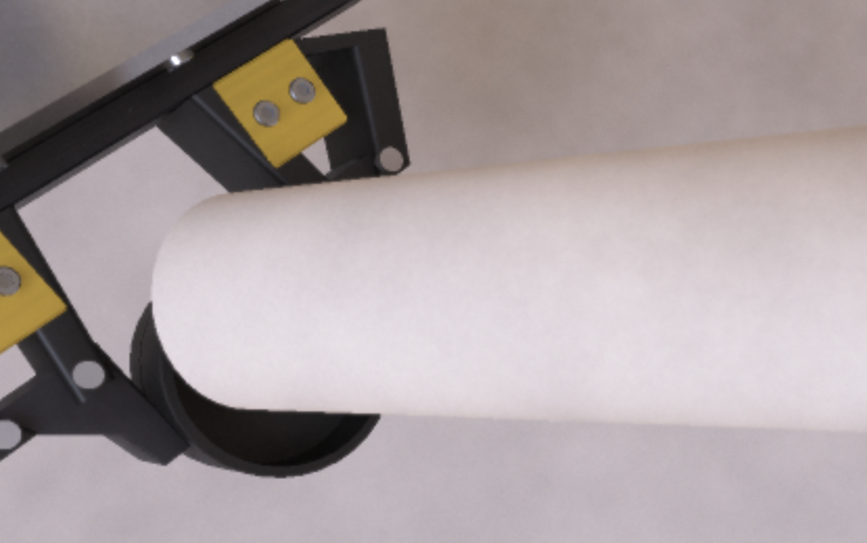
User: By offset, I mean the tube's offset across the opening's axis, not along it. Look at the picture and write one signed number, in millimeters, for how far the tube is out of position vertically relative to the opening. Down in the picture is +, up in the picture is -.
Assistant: -11.1 mm

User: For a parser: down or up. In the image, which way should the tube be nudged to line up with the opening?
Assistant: down

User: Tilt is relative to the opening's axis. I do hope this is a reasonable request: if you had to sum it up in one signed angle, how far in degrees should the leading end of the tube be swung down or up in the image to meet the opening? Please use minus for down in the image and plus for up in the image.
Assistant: -4°

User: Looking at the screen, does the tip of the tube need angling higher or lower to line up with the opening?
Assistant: Lower

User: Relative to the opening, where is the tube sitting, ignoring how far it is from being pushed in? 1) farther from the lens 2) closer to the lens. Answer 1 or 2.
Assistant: 2

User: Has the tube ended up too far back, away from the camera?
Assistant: No

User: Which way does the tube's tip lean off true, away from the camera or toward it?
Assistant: Toward
